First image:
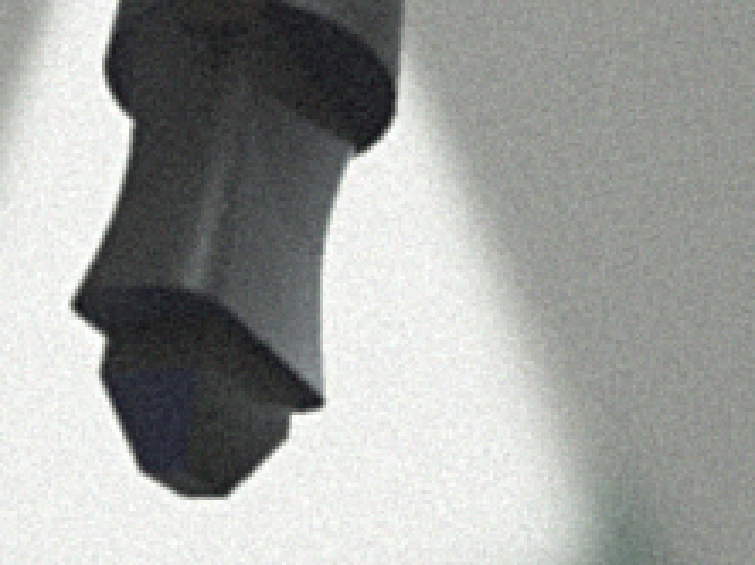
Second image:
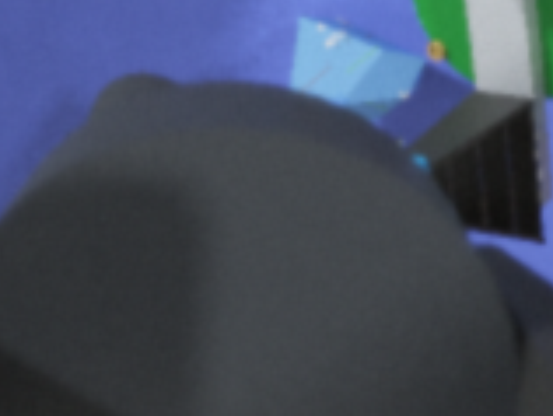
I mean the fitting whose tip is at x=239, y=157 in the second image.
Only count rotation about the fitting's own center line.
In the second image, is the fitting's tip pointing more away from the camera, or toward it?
away

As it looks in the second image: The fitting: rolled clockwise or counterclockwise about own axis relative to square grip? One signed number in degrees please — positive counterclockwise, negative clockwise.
-18

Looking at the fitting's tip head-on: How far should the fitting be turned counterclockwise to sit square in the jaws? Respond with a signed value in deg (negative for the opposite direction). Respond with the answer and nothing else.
-18

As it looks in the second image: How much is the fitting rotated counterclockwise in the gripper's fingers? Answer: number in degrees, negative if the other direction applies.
-18
